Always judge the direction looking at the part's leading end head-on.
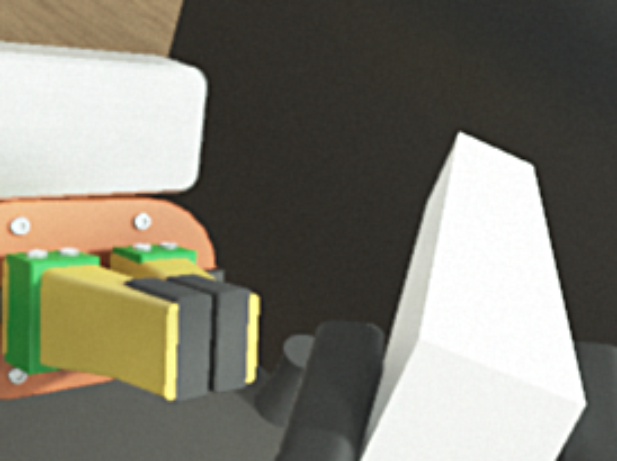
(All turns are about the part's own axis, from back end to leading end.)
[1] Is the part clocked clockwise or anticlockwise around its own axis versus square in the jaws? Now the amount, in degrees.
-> anticlockwise, 19 deg
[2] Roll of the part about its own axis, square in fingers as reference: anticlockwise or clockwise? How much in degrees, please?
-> anticlockwise, 19 deg
